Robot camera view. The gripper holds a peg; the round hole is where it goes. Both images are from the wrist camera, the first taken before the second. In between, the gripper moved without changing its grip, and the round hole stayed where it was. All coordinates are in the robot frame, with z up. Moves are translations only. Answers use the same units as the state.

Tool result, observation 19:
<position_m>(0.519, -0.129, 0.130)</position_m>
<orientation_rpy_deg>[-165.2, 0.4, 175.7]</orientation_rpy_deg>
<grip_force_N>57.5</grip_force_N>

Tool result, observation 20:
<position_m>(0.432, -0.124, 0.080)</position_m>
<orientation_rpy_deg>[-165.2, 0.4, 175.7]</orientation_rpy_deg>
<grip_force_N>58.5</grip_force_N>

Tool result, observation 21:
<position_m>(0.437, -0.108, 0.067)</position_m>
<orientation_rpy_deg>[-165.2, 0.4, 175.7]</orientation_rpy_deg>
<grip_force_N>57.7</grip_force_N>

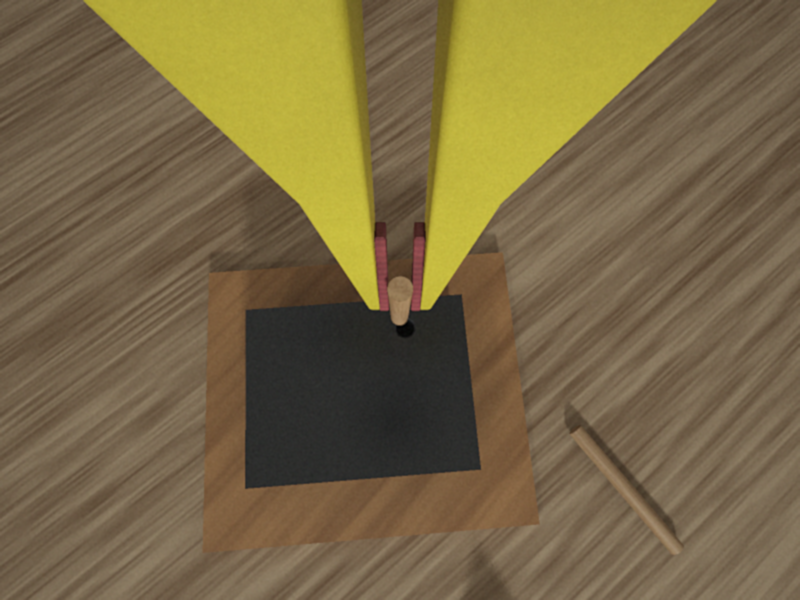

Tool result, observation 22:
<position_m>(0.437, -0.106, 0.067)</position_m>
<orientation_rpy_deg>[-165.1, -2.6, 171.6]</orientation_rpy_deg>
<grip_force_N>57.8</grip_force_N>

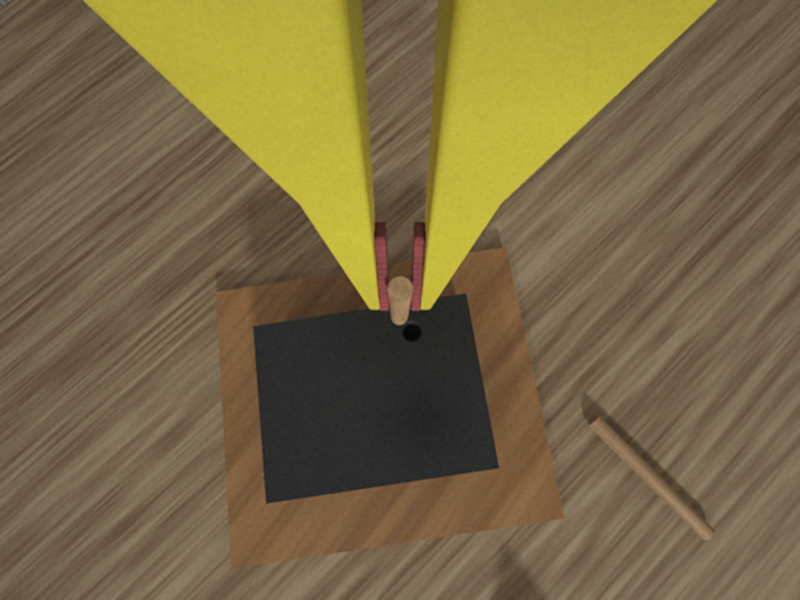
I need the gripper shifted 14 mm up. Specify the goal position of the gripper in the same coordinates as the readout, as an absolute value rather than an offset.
(0.437, -0.106, 0.081)
